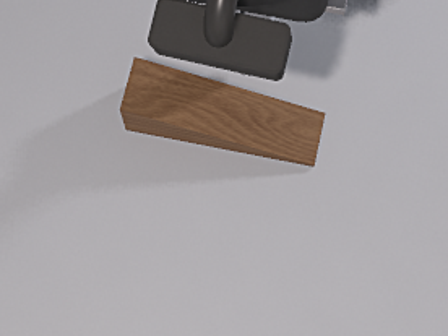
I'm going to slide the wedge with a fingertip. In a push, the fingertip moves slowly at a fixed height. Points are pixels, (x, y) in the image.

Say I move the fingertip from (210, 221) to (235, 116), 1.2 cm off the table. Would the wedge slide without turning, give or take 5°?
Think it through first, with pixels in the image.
In the image, it goes mostly up.
The center of mass is at (199, 110).
The push's line passes right of the center of mass.
Pushing up, right of the center of mass, turns it counterclockwise.
Answer: No
